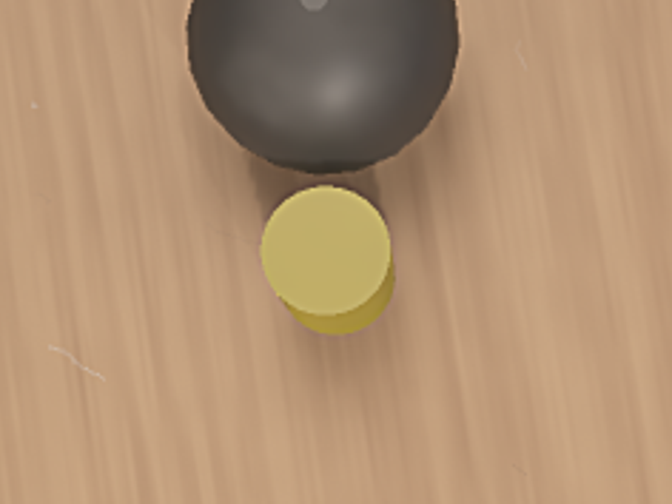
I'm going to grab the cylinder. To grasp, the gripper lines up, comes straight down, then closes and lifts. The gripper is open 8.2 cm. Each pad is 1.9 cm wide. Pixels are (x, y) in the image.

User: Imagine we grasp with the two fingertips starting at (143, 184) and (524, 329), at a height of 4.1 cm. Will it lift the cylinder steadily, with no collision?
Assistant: No
